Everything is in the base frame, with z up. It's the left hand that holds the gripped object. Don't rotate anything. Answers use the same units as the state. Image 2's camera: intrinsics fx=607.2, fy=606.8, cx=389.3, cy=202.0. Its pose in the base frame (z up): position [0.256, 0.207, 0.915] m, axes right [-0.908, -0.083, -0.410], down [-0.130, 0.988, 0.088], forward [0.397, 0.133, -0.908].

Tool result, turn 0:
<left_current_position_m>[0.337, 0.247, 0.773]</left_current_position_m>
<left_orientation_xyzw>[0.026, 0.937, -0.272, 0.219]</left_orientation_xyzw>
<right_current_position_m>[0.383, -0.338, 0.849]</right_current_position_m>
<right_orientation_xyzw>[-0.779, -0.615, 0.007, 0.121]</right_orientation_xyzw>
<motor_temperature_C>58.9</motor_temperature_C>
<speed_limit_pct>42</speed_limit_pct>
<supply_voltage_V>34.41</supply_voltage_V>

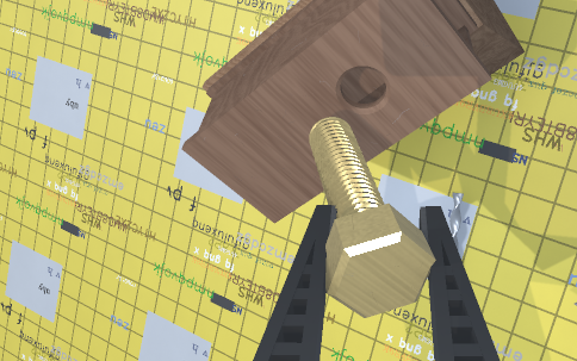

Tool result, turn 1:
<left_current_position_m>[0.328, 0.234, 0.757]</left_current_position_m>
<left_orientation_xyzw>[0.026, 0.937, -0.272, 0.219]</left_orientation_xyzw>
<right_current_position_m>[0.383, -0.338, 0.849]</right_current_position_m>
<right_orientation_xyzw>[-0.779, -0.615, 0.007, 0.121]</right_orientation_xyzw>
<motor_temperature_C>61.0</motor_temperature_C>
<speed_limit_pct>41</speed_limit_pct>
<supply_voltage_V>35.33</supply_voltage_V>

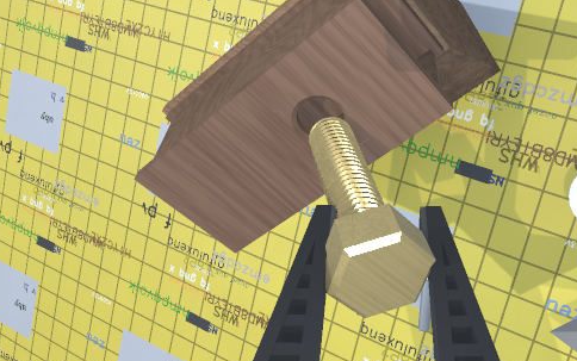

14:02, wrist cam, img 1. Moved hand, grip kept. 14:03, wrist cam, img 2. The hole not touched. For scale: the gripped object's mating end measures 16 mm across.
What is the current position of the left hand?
[0.328, 0.234, 0.757]
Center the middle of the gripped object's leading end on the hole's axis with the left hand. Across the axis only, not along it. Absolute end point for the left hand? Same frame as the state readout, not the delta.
[0.332, 0.234, 0.759]
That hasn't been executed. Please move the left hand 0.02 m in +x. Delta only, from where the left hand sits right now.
[0.020, 0.000, 0.000]
